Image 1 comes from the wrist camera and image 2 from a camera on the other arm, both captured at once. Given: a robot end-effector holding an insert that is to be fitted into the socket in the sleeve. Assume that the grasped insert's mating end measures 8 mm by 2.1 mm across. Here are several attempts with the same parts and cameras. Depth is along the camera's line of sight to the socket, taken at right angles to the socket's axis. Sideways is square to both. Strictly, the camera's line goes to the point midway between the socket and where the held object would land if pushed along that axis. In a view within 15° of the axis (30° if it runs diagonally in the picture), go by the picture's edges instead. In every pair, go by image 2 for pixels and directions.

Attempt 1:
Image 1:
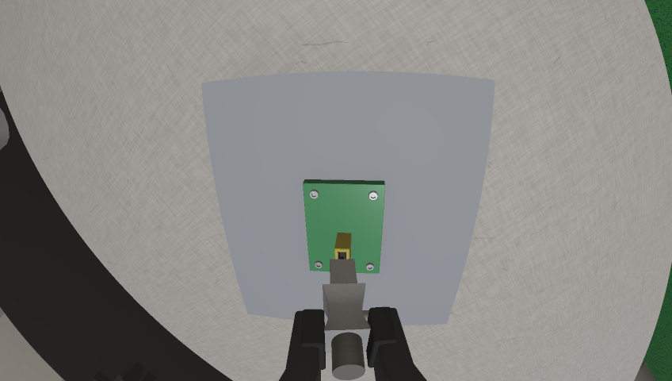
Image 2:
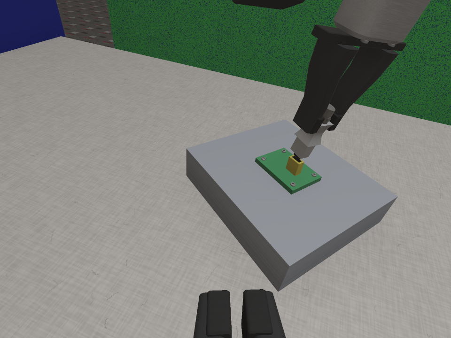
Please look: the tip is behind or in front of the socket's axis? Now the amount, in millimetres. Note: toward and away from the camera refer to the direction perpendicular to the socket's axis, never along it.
0 mm

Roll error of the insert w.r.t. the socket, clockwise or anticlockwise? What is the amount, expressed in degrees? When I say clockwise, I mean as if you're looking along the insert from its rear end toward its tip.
2 degrees clockwise
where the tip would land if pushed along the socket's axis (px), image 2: (296, 158)

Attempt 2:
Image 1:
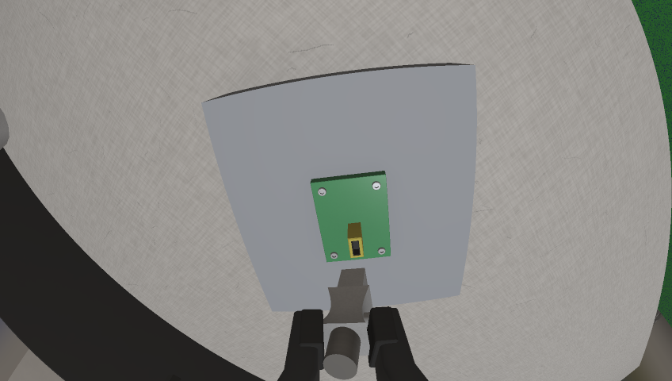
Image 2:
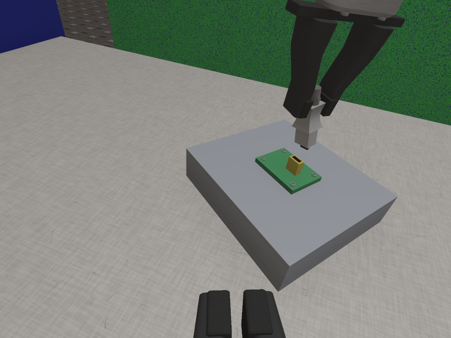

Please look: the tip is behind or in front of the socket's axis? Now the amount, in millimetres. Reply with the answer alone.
3 mm in front

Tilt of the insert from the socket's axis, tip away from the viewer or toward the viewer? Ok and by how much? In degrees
0 degrees

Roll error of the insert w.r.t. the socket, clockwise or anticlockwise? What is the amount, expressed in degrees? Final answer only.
3 degrees anticlockwise
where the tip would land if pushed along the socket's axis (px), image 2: (299, 161)

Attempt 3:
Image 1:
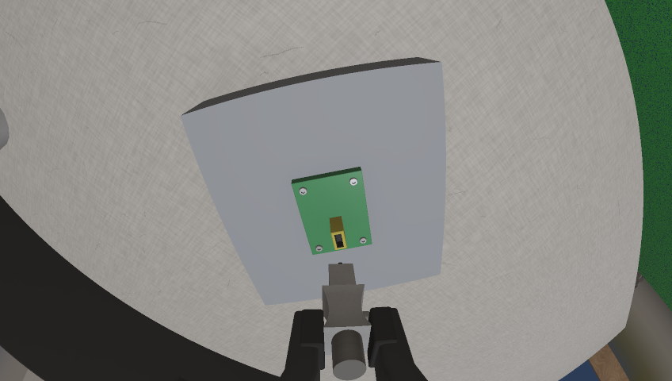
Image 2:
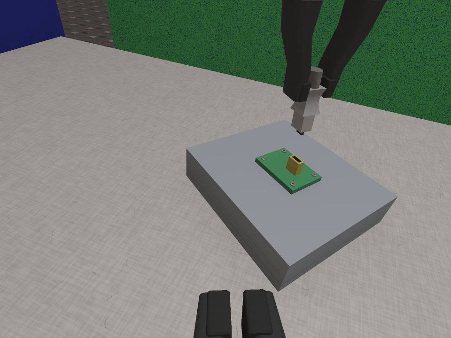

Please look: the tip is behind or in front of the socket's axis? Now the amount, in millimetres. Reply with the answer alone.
2 mm behind

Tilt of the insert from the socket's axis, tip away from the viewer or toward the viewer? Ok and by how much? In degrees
3 degrees toward

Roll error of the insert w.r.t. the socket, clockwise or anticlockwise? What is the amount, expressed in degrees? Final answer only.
11 degrees clockwise
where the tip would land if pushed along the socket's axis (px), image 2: (292, 156)

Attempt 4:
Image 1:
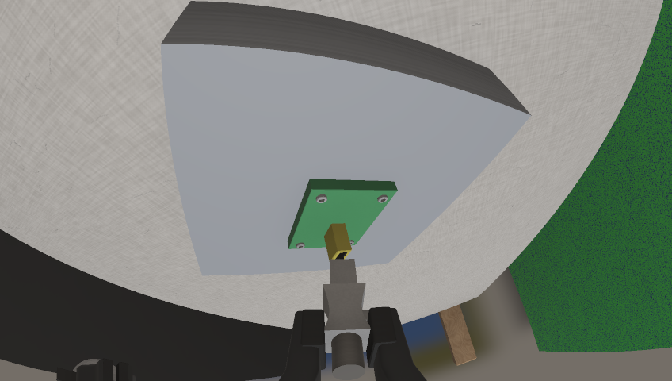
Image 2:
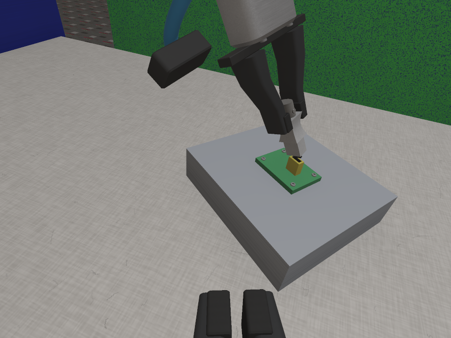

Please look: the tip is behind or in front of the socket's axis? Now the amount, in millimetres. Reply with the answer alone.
0 mm

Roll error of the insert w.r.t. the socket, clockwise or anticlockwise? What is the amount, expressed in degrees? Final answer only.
14 degrees anticlockwise
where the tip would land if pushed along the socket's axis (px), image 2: (297, 159)

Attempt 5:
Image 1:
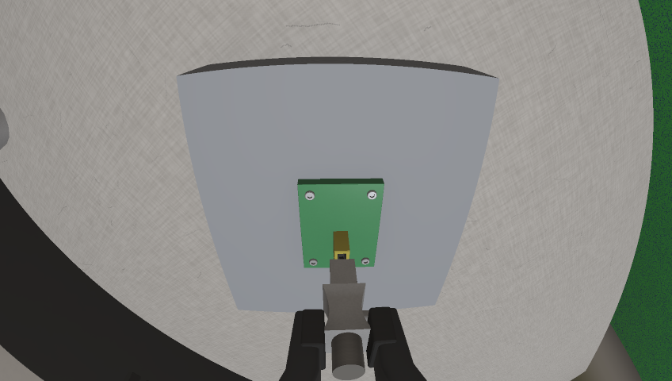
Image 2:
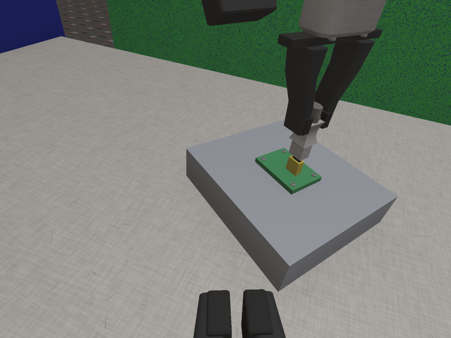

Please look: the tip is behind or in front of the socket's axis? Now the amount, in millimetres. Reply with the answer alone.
0 mm

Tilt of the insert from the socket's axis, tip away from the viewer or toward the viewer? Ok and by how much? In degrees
0 degrees

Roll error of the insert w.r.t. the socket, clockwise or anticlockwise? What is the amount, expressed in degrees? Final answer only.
0 degrees
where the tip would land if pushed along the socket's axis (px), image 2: (296, 159)
